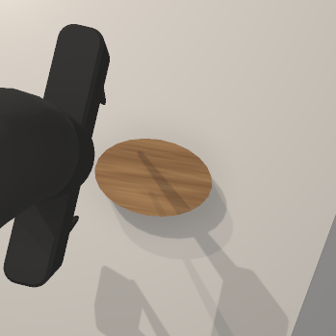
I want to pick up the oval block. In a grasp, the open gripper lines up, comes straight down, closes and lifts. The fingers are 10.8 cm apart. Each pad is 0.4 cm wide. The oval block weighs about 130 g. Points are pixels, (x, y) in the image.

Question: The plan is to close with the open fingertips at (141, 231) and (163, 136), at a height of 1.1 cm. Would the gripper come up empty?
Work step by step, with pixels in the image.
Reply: Way in: clear.
The fingers overlap it by 1.6 cm from their tips.
Width at the pads: 8.1 cm
Once gripped, the pads press on it head-on.
Weight: about 130 g
Center of mass: (153, 177), 0.2 cm horizontally from the middle of where it's gripped
The pads can hold that.
Answer: No
